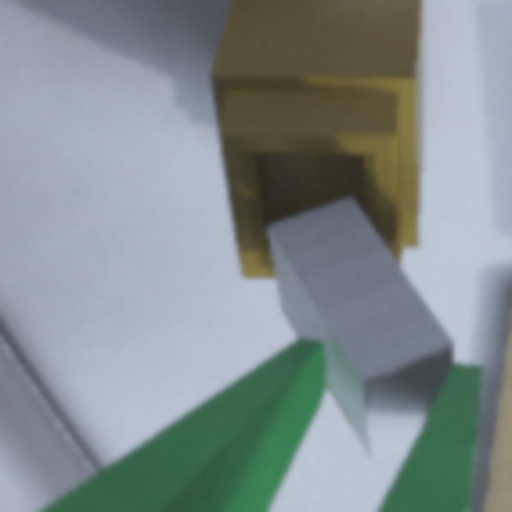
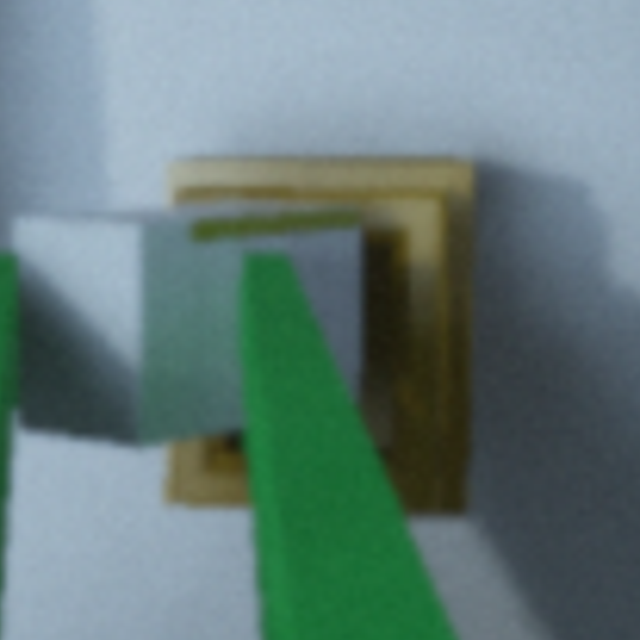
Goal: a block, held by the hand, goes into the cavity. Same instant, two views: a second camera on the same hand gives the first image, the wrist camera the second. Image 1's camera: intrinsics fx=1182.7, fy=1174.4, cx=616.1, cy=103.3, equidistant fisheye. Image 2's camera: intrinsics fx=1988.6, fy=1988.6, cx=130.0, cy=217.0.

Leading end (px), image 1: (314, 253)
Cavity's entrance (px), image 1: (312, 213)
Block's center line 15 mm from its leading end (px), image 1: (368, 337)
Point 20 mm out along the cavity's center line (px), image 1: (295, 341)
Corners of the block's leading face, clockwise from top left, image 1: (266, 224), (350, 195), (357, 279), (280, 308)
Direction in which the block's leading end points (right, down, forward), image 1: [-0.56, -0.55, 0.62]
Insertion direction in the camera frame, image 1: [-0.09, -0.62, 0.78]
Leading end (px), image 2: (301, 300)
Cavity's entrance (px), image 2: (305, 351)
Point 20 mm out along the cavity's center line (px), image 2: (276, 389)
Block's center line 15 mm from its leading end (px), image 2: (177, 317)
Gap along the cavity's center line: 2.6 mm
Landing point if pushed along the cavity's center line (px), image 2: (304, 296)
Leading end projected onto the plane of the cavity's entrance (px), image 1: (316, 238)

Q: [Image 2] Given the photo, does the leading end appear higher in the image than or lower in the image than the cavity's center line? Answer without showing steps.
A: Higher

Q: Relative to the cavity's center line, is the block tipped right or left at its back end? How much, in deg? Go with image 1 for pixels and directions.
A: 28 deg right

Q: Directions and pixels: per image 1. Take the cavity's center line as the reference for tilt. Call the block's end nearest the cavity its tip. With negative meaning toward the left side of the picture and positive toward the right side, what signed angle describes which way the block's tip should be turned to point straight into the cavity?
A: +28°
